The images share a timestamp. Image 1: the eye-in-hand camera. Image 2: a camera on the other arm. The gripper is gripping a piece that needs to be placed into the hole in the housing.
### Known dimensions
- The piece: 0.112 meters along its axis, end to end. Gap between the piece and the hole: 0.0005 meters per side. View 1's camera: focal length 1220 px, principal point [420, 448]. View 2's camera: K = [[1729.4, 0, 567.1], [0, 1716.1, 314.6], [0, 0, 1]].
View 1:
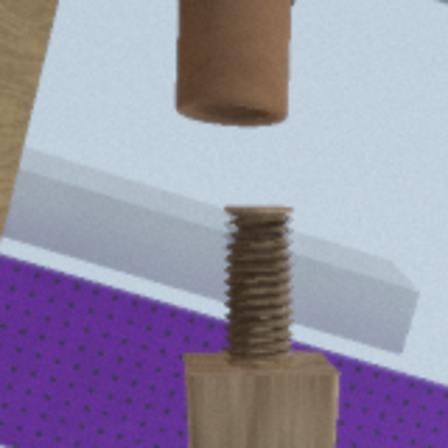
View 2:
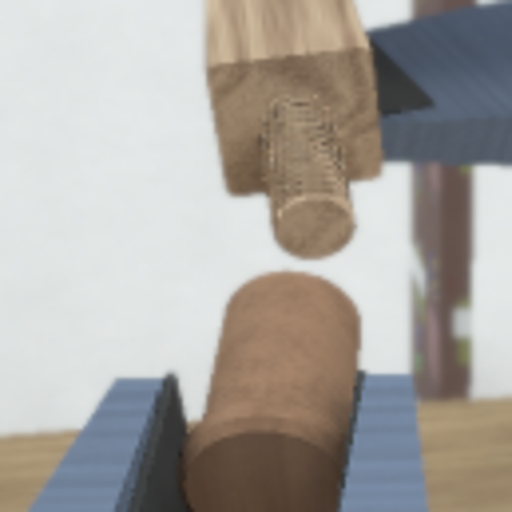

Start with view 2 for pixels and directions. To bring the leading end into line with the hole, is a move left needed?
yes

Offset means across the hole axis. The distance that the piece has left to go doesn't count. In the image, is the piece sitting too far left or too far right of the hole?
Right

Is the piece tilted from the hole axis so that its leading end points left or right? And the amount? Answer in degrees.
right, 10°

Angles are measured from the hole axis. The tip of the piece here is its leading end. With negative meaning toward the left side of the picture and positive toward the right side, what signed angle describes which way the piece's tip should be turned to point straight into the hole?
-10°

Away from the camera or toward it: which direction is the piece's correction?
Away from the camera.

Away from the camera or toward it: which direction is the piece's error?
Toward the camera.
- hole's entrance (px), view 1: [231, 115]
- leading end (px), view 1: [258, 206]
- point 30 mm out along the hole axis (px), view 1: [224, 332]
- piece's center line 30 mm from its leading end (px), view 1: [258, 418]
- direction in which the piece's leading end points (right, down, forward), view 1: [0.03, -0.97, -0.23]
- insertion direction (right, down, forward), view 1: [0.04, -1.00, -0.05]
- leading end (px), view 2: [314, 229]
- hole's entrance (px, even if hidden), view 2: [293, 322]
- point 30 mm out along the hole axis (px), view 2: [315, 175]
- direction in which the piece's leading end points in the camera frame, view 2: [0.20, 0.65, -0.74]
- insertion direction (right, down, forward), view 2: [0.03, 0.62, -0.78]
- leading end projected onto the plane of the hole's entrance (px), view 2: [304, 294]
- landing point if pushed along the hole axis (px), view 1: [261, 115]

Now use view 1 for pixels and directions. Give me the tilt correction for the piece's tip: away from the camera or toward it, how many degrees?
Away from the camera, 10°

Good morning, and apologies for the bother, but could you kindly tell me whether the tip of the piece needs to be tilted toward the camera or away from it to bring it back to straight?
Away

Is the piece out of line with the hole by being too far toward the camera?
Yes
